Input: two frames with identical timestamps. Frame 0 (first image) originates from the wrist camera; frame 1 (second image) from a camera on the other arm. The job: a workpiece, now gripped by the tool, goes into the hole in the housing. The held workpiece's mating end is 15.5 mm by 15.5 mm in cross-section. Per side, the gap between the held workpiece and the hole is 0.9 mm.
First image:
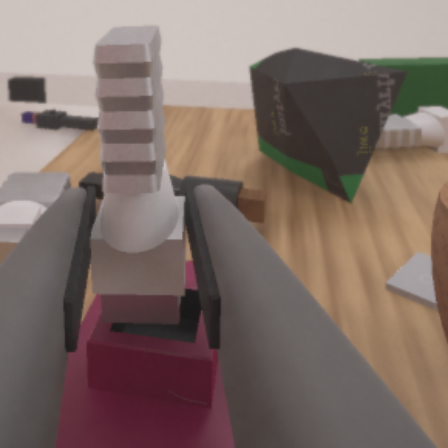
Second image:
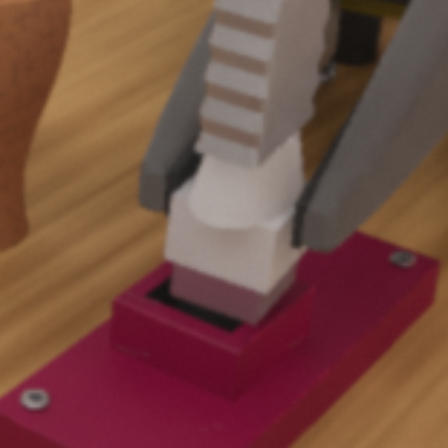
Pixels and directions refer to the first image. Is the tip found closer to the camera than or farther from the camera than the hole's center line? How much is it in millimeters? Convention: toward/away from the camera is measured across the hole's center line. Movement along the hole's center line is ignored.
0.8 mm farther
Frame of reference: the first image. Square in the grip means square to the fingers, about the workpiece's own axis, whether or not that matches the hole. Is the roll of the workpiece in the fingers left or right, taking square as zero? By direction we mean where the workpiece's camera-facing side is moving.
left
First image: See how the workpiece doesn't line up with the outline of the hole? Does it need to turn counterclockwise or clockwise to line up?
clockwise
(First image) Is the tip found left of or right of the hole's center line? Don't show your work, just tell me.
left
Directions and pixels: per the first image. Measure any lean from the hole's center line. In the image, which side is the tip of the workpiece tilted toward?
Right
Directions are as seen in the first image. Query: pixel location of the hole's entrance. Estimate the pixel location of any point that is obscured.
(159, 309)
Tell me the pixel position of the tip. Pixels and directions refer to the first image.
(144, 299)
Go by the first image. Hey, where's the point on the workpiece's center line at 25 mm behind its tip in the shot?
(138, 190)
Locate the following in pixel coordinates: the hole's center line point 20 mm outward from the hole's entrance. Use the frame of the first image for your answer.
(158, 221)
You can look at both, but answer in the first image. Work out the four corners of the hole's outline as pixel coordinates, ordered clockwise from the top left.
(130, 281), (204, 290), (195, 343), (109, 330)
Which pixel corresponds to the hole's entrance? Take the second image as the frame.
(215, 292)
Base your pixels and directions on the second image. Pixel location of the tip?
(232, 290)
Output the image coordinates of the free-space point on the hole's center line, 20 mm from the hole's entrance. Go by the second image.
(224, 190)
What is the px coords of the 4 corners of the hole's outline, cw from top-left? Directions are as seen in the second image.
(142, 296), (199, 253), (285, 287), (231, 333)
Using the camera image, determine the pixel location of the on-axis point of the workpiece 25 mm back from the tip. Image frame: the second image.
(251, 159)
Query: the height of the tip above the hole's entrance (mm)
1.8
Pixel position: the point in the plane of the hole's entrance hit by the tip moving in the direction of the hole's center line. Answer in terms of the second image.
(231, 299)
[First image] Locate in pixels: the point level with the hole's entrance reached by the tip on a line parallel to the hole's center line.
(144, 307)
